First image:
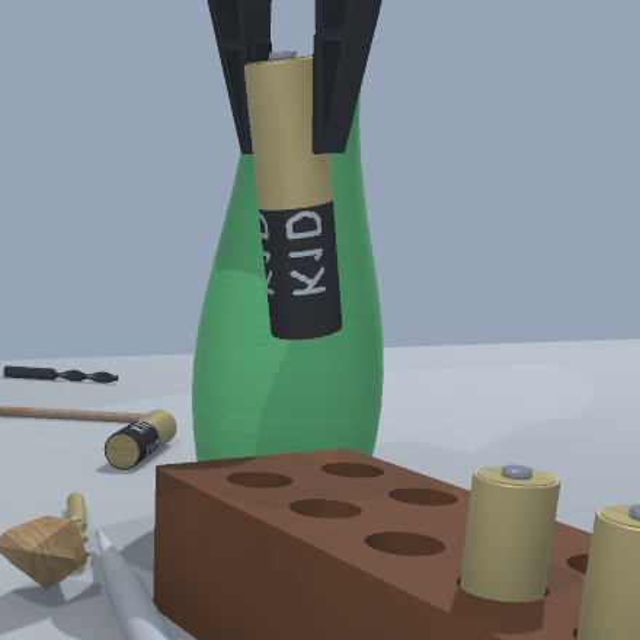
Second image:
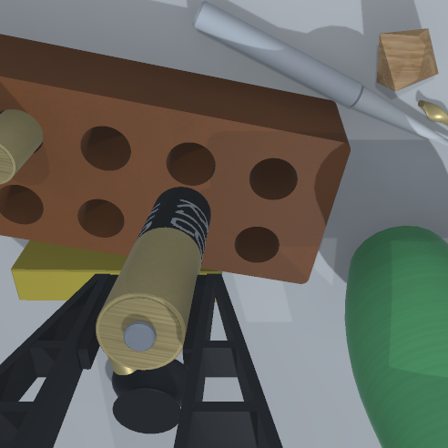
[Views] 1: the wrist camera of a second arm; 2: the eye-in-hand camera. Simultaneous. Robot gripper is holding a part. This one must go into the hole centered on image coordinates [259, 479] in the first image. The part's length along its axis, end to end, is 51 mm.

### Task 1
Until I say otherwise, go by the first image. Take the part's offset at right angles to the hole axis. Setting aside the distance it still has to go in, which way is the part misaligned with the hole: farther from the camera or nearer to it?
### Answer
Nearer
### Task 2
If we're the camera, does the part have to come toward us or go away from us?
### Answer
away from us
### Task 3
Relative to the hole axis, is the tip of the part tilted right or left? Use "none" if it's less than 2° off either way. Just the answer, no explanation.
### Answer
right
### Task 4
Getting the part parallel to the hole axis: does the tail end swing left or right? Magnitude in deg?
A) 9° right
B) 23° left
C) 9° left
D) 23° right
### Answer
A
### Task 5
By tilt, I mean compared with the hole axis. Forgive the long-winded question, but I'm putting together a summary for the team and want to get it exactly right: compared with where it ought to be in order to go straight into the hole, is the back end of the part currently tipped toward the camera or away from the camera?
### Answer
Toward
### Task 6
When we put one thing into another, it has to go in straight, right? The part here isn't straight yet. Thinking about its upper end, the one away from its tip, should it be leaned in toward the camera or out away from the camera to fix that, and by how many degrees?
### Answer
Out away from the camera, 7 degrees.
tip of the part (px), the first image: (306, 331)
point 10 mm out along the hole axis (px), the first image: (261, 437)
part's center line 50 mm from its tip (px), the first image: (283, 59)
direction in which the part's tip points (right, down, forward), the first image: [0.12, 0.90, 0.42]
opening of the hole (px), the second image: (273, 179)
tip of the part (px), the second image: (182, 213)
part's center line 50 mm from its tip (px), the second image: (140, 333)
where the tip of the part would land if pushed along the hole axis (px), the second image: (198, 147)
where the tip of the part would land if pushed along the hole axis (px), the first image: (295, 509)
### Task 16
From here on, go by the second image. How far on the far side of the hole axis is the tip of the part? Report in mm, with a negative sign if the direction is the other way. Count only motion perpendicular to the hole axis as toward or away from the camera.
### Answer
-8.8
